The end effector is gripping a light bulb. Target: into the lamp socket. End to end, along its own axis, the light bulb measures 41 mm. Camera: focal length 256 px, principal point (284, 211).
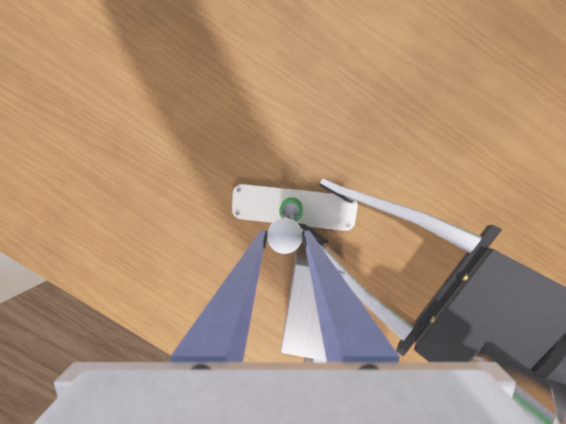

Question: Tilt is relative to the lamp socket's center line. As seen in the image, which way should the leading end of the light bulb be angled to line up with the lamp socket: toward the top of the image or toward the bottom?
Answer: bottom
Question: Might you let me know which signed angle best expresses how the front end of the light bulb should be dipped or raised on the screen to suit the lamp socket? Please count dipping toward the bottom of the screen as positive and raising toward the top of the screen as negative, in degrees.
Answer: +3°
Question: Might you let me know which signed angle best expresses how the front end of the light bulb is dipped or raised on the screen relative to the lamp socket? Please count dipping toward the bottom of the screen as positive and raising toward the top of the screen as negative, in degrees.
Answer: -3°
